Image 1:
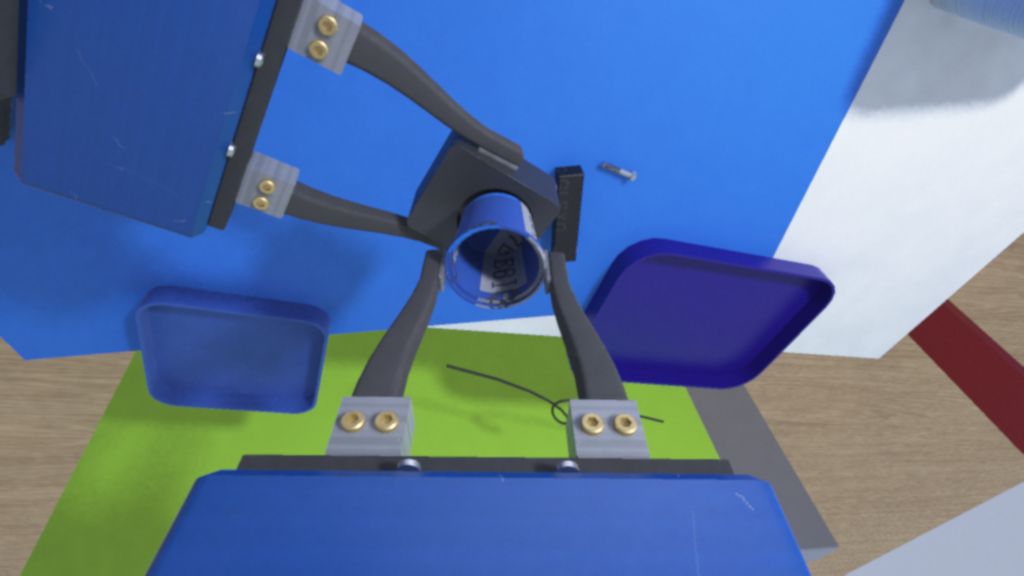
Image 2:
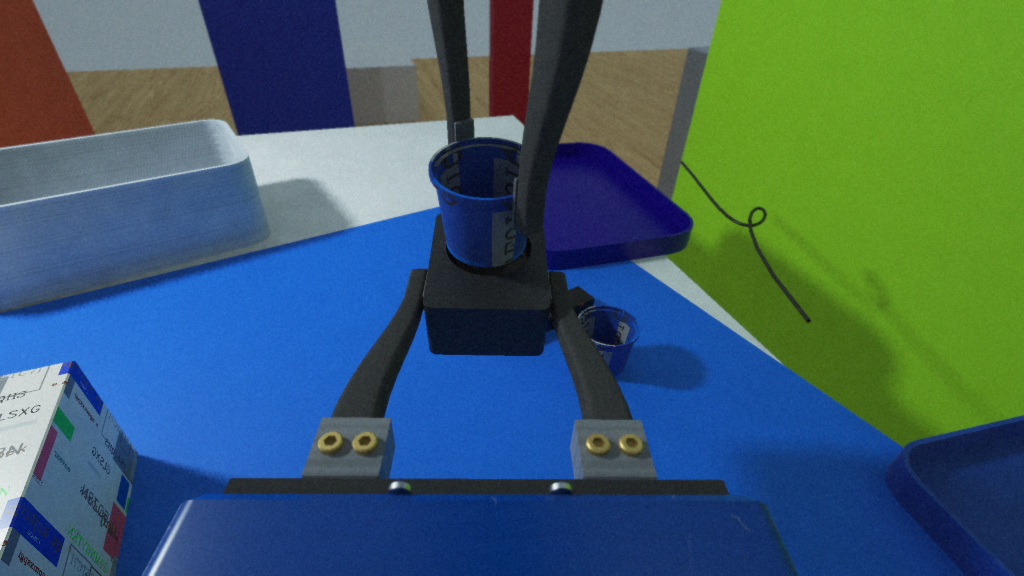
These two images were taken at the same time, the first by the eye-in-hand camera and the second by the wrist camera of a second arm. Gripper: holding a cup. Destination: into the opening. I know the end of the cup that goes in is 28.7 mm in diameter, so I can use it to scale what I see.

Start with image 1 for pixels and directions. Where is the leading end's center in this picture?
(496,225)

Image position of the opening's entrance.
(494,223)

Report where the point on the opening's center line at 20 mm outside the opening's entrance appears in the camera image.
(494,251)

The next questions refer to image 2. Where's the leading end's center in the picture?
(486,240)

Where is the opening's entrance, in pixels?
(488,245)

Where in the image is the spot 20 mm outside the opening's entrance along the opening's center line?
(489,200)

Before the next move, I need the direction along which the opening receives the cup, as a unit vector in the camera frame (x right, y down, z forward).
[-0.04, 0.70, 0.72]

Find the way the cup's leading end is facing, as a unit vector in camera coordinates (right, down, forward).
[-0.03, 0.70, 0.72]

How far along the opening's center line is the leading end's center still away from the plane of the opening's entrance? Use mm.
2.5 mm

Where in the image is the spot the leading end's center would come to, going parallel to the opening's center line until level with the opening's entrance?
(486,245)

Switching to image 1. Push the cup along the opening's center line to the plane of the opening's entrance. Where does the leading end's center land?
(496,222)

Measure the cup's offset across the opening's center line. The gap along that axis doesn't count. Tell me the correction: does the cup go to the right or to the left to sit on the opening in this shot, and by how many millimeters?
To the left, 0.7 millimeters

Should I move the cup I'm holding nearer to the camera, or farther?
I should move it farther.

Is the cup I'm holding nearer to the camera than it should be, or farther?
It's nearer than it should be.
